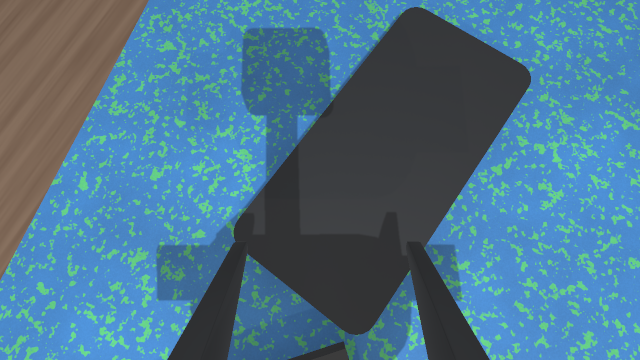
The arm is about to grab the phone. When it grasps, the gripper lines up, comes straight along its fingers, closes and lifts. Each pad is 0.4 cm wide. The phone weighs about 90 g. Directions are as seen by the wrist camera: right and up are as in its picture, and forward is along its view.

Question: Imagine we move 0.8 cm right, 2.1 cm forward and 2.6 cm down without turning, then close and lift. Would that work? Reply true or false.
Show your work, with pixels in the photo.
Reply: Open fingertips: [276, 292] and [410, 292]
Their height above the table: 0.6 cm
Way in: clear.
The fingers overlap it by 0.7 cm from their tips.
They meet a corner or a slope.
That's too steep for friction to hold.
Answer: false
